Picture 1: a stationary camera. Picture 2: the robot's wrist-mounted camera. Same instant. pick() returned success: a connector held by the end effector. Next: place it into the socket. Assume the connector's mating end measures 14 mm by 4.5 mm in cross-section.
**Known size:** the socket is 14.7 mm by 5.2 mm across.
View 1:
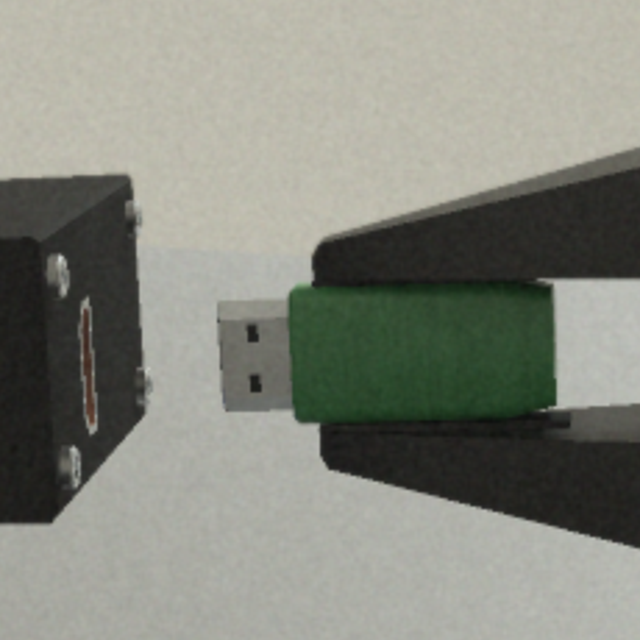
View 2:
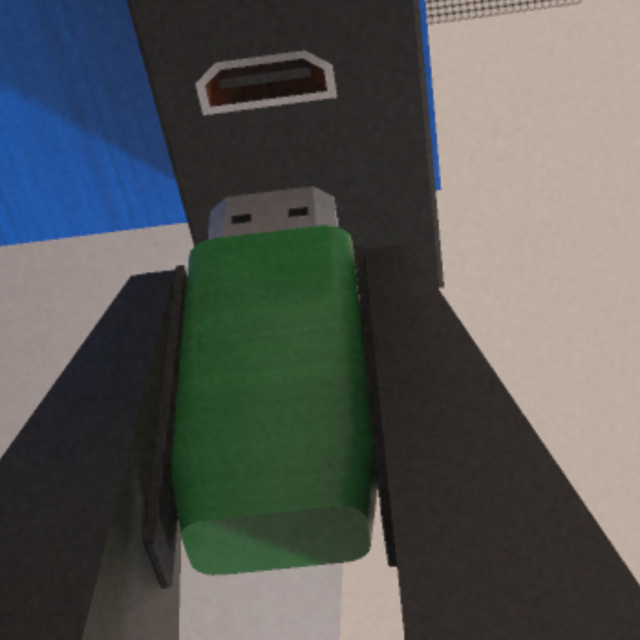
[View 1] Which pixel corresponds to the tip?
[222, 356]
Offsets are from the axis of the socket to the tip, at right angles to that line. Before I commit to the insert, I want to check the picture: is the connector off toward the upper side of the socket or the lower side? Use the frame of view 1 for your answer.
It's off toward the upper side in the picture.
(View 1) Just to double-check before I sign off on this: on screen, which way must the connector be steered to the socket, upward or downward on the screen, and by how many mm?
Downward, 0.9 mm
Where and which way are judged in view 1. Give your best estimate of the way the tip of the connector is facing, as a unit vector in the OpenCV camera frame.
[-0.98, 0.03, 0.21]
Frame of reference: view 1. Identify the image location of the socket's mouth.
[87, 368]
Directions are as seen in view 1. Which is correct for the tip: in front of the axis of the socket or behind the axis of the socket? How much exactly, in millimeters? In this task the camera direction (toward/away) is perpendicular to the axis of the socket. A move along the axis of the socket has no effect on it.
6.4 mm behind
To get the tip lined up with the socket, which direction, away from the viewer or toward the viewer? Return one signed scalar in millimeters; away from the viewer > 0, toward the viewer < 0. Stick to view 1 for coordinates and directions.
-6.4
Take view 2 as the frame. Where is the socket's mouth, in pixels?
[265, 81]
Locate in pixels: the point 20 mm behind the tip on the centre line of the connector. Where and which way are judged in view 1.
[383, 350]
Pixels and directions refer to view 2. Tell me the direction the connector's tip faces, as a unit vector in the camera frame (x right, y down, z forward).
[-0.03, -0.56, 0.83]
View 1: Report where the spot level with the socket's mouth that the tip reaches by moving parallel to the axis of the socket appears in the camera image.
[97, 360]
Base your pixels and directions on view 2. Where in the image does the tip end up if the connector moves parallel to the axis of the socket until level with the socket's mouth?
[272, 124]
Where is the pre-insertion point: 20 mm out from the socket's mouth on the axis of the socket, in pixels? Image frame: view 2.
[264, 184]
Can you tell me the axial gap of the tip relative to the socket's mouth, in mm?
15.8
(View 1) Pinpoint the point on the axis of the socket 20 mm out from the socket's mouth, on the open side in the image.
[248, 363]
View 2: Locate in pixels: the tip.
[272, 205]
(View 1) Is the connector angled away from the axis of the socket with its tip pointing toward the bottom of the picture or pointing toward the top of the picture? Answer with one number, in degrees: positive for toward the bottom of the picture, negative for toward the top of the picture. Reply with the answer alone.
0
